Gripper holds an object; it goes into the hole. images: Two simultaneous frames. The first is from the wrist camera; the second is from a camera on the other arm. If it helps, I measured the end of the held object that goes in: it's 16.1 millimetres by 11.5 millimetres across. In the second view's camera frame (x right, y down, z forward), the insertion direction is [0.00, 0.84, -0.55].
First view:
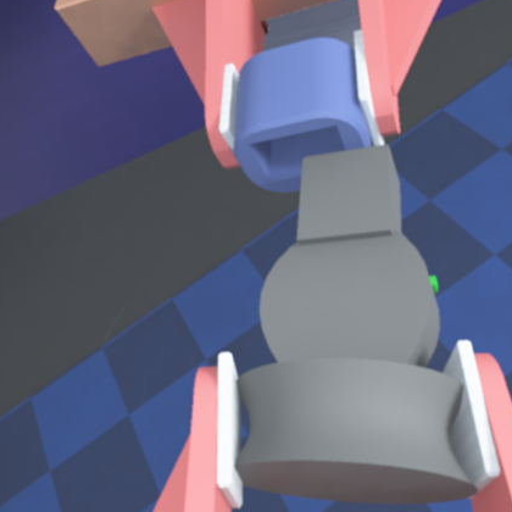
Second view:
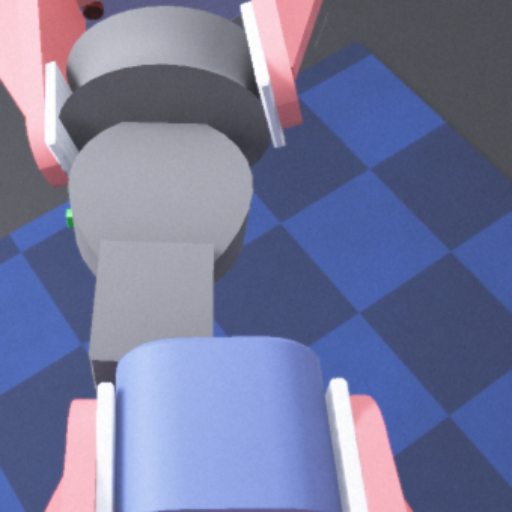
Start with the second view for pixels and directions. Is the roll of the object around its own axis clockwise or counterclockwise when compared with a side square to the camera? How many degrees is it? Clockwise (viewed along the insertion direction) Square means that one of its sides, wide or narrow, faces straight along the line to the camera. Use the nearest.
Clockwise, 1.7 degrees
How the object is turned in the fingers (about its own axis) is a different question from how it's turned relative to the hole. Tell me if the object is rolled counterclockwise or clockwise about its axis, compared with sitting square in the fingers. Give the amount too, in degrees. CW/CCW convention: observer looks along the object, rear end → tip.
Counterclockwise, 16.7 degrees
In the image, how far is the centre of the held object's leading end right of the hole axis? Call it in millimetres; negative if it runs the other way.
-8.6
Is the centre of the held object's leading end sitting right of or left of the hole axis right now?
Left
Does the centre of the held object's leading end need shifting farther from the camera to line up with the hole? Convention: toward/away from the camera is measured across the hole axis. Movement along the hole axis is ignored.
No
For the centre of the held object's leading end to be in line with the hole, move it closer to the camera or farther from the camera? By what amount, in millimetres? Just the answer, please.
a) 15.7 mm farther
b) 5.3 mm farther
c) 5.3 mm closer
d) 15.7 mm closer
c
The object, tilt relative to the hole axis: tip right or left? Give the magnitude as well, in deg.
Left, 3.8 degrees
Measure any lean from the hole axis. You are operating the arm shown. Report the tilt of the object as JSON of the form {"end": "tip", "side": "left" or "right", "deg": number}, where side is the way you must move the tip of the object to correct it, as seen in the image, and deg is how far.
{"end": "tip", "side": "right", "deg": 3.8}
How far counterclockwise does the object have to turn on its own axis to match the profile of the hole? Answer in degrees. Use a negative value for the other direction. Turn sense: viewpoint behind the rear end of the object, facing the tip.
-0.6
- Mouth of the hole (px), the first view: x=301, y=155
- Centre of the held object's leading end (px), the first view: x=352, y=168
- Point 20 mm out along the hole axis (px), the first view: x=301, y=245
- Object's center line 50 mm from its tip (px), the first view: x=347, y=434
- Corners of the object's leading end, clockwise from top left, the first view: x=305, y=156, x=386, y=144, x=397, y=179, x=321, y=189
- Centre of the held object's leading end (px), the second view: x=150, y=379
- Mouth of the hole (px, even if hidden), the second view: x=215, y=367
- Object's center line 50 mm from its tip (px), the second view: x=165, y=107
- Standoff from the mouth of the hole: 0.9 mm
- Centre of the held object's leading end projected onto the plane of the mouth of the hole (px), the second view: x=150, y=385
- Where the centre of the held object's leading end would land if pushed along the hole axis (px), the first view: x=351, y=164
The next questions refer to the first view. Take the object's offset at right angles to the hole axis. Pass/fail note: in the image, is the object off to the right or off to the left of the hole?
Off to the right
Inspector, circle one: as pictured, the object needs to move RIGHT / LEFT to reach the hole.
Left
